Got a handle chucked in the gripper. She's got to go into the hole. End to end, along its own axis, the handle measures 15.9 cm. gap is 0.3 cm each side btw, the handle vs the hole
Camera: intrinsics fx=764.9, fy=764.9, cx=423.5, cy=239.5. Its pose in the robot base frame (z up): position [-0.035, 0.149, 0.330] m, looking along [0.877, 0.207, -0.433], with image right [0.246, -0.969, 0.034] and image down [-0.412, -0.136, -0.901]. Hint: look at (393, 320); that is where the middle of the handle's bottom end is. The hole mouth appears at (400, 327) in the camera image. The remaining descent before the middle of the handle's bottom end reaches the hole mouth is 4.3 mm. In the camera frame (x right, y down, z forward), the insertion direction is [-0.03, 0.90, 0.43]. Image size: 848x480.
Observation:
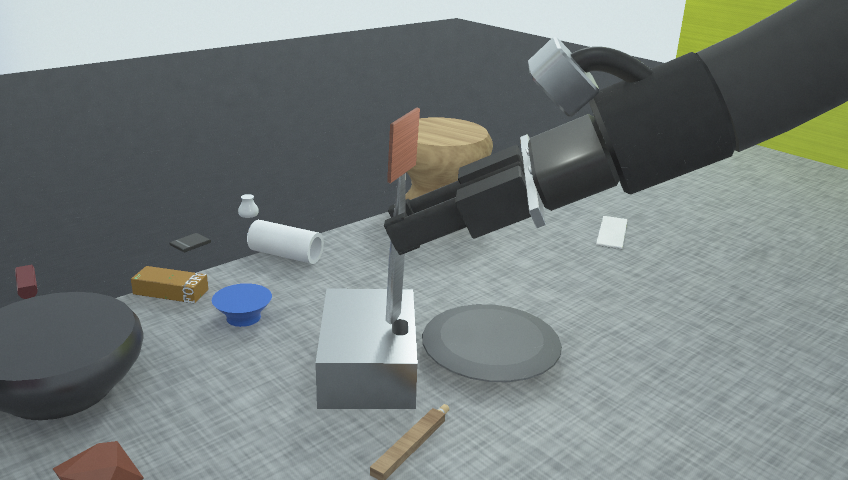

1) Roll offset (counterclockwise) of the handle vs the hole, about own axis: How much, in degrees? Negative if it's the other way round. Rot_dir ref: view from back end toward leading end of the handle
-33

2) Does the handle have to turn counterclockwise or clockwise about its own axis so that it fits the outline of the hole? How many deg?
counterclockwise, 33°

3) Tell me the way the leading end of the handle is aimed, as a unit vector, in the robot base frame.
[0.13, 0.07, -0.99]

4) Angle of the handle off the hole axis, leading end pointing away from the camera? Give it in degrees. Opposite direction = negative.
8

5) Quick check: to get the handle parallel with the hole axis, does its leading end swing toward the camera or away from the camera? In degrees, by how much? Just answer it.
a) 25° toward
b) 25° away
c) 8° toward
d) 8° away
c

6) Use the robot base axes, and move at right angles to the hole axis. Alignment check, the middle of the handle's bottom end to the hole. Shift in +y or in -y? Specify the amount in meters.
-y, 0.0055 m

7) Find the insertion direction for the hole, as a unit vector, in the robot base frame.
[0.00, 0.00, -1.00]

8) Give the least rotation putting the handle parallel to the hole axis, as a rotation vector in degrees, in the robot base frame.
[-4, 7, 0]

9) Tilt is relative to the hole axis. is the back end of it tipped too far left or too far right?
right

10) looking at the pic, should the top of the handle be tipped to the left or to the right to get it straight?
left

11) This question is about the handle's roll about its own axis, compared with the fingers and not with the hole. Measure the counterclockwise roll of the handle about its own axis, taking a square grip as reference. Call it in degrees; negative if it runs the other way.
-26

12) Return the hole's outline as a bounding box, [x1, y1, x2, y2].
[392, 319, 408, 335]

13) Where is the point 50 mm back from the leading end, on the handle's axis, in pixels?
(396, 263)

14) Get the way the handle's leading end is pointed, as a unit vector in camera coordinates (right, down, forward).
[-0.07, 0.83, 0.55]

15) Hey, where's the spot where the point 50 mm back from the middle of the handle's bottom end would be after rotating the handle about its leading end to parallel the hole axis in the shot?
(394, 258)

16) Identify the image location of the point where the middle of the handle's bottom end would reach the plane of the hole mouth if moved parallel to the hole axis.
(392, 325)
